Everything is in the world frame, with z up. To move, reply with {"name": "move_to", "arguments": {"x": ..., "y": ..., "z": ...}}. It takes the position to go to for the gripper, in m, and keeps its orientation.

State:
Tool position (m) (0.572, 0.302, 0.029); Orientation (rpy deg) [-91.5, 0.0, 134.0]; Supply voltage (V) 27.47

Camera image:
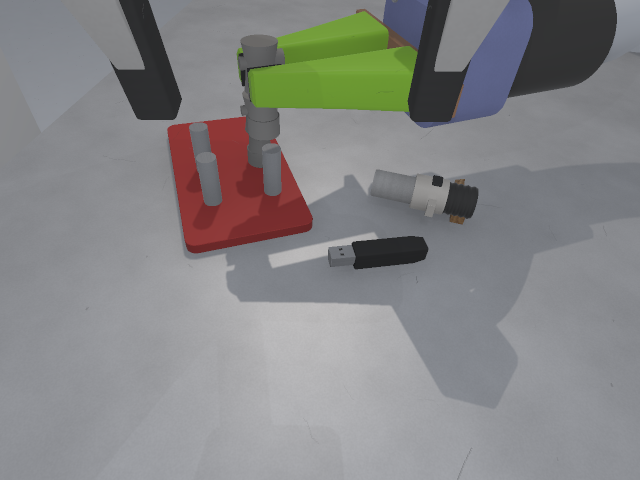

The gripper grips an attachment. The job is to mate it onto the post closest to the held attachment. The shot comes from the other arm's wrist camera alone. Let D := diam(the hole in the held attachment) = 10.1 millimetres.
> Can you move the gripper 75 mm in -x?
{"name": "move_to", "arguments": {"x": 0.497, "y": 0.302, "z": 0.029}}
